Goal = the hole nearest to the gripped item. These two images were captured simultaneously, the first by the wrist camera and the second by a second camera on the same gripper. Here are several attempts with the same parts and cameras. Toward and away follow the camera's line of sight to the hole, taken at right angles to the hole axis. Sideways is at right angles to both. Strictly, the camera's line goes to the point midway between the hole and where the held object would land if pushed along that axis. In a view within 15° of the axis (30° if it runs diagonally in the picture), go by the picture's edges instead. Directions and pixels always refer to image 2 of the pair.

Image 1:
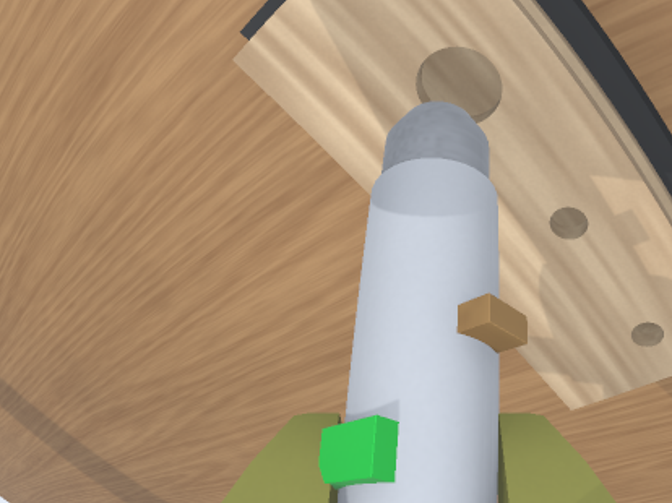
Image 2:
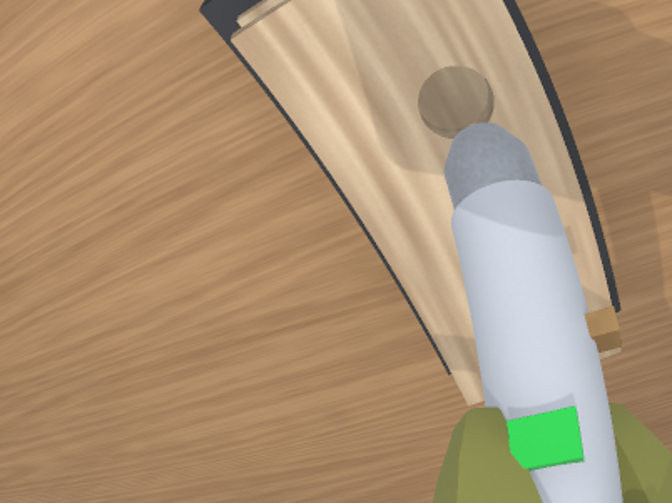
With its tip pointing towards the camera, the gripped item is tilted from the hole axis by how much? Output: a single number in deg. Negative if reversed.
21

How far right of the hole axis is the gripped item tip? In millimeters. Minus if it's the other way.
0.1

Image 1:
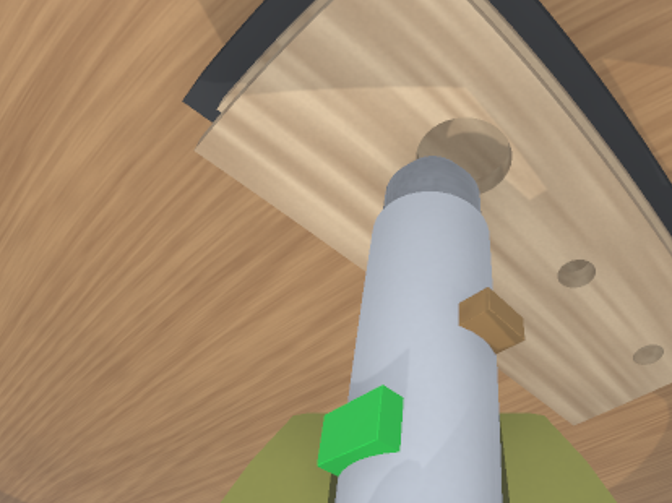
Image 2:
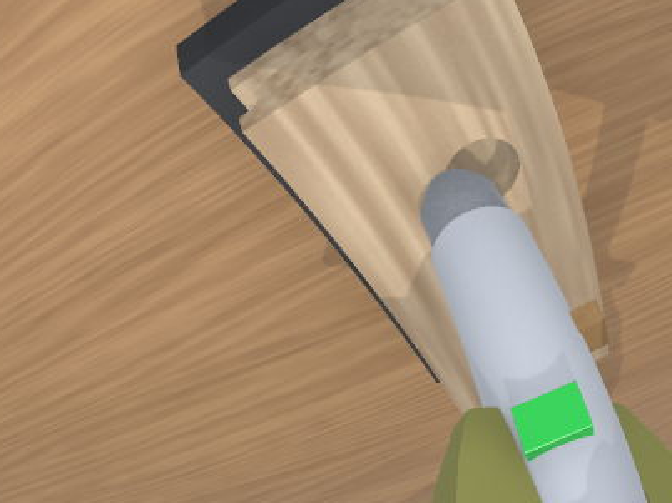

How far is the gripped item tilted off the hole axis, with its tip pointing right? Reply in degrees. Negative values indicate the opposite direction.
2

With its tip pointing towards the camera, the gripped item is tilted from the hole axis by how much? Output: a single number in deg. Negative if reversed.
-2

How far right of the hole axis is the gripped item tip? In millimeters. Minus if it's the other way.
-6.8

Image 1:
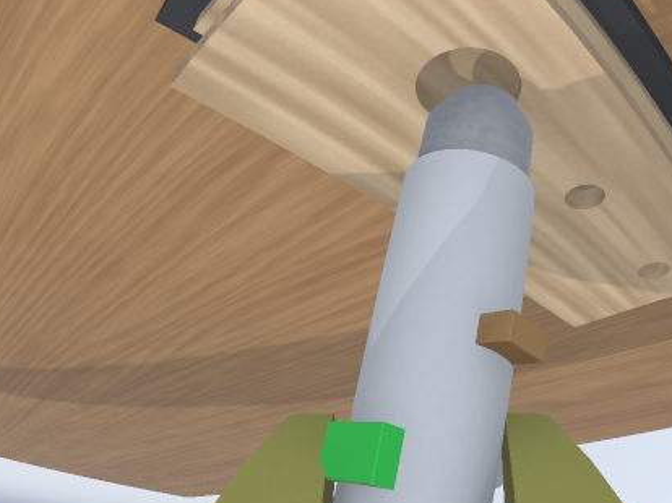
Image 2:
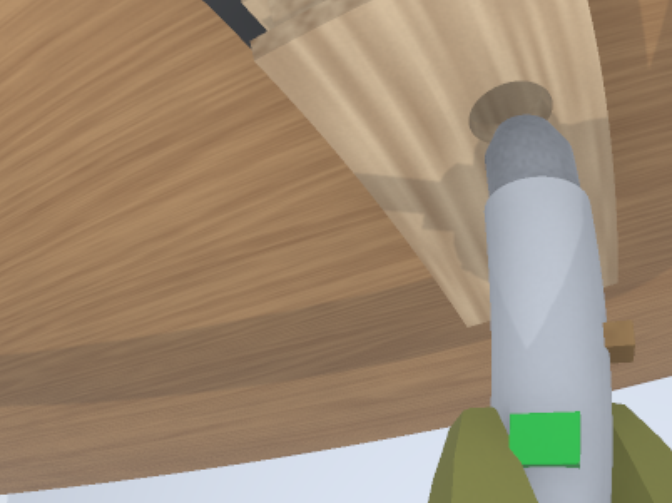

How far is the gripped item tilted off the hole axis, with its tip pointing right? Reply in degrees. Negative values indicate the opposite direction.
11

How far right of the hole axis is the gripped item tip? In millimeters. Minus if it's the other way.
0.6

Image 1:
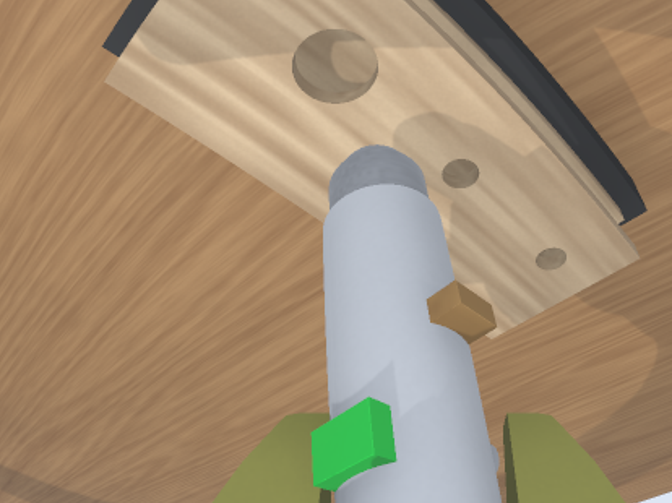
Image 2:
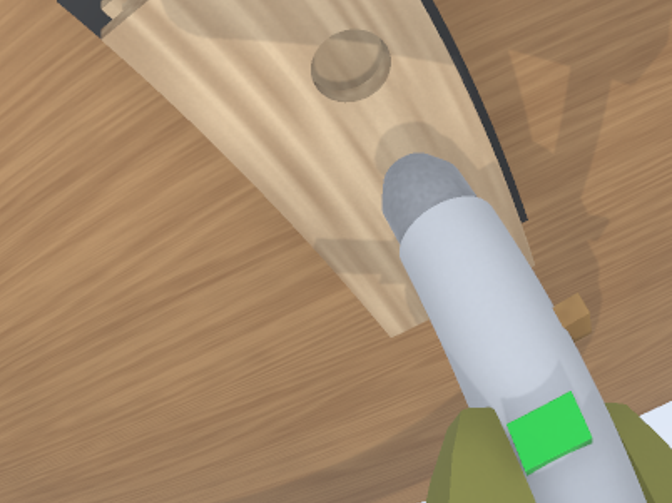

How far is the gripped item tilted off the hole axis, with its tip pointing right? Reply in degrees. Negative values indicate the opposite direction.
-3

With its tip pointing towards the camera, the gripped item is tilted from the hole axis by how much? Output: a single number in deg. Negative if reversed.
4

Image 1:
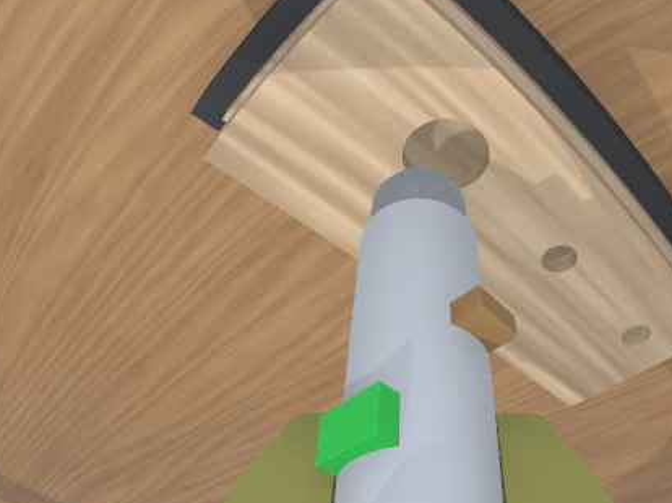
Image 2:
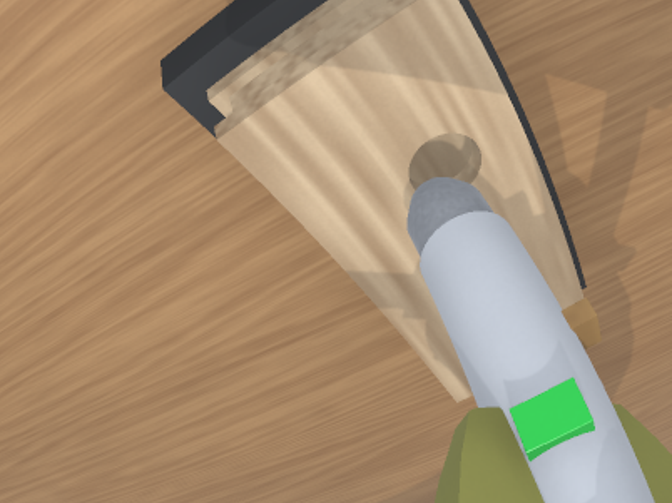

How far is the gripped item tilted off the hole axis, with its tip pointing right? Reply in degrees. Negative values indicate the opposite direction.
-2

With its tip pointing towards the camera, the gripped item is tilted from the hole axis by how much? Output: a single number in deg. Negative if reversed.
-2

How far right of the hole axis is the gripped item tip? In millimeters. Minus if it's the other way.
-4.9
